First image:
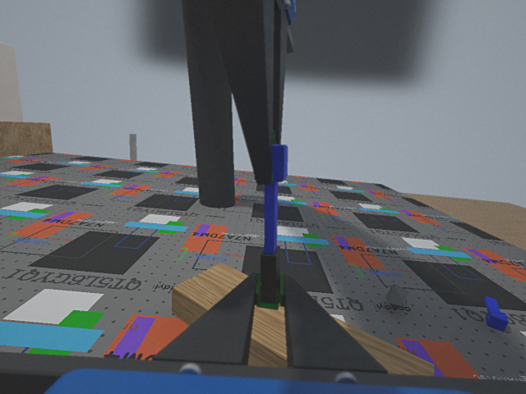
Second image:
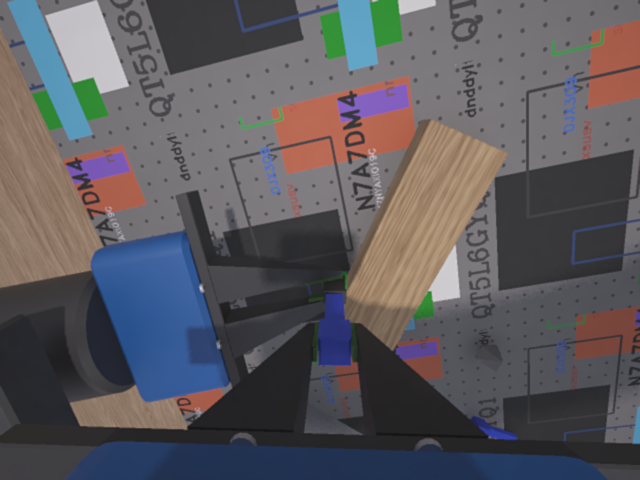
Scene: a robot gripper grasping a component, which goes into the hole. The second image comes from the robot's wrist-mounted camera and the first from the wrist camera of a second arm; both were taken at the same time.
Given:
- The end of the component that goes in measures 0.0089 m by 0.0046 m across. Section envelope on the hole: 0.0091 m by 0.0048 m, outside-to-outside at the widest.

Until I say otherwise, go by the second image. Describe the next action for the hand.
It's lined up and straight, so push it straight in.
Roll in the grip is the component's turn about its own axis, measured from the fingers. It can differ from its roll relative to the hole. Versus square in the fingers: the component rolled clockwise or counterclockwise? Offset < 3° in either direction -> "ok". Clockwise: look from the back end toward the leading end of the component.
ok
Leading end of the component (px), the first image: (270, 249)
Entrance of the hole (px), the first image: (270, 249)
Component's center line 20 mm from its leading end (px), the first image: (271, 208)
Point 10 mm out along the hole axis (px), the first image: (270, 229)
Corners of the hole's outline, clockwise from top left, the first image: (267, 245), (277, 246), (274, 254), (263, 253)
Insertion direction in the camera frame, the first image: [0.00, 0.97, 0.23]
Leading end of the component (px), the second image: (334, 298)
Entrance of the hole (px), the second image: (334, 297)
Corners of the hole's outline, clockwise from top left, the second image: (325, 293), (343, 293), (343, 302), (325, 302)
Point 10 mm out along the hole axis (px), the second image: (334, 306)
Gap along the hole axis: 0.2 mm
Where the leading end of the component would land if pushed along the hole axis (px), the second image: (334, 298)
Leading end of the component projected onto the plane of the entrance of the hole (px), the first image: (270, 249)
